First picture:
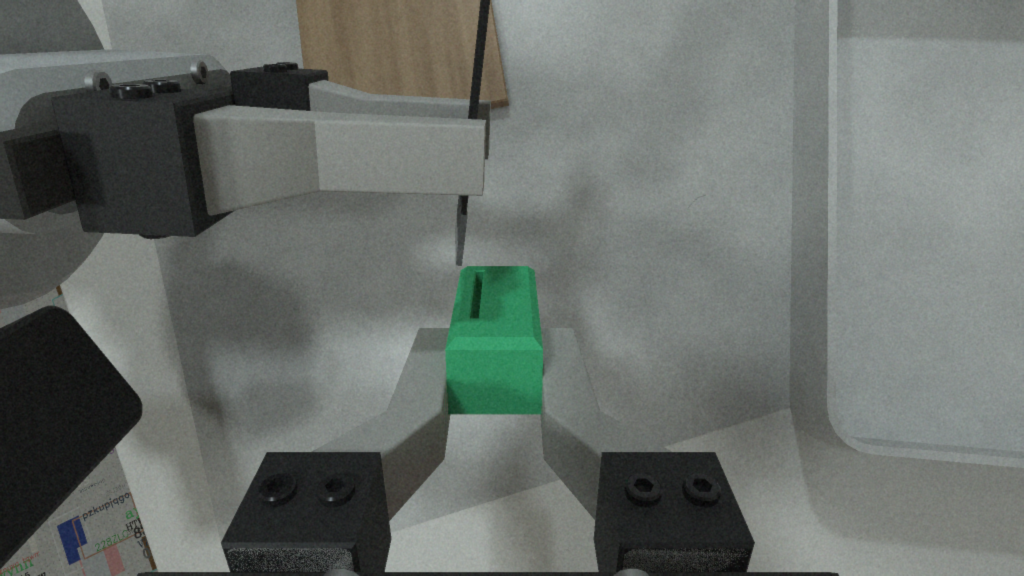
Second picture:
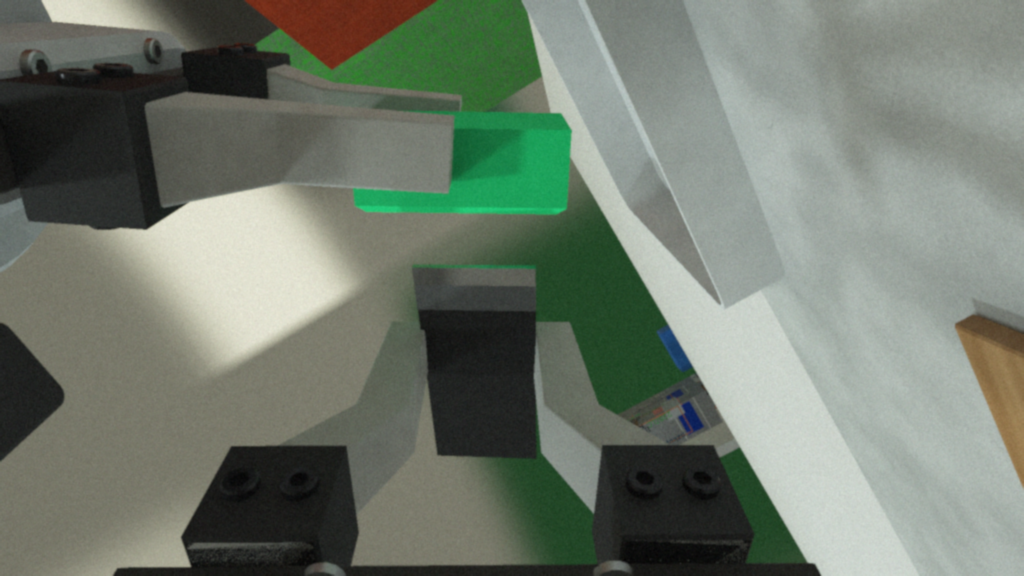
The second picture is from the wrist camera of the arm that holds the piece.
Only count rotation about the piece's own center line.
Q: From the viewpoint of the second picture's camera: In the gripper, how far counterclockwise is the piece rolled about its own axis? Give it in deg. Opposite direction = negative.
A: -5
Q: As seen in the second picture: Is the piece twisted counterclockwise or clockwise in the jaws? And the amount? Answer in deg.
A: Clockwise, 5 degrees
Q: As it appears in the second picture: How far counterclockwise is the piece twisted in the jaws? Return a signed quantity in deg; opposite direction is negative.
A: -5
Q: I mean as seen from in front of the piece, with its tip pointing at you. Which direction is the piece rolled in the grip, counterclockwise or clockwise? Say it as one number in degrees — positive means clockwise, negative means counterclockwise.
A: 5
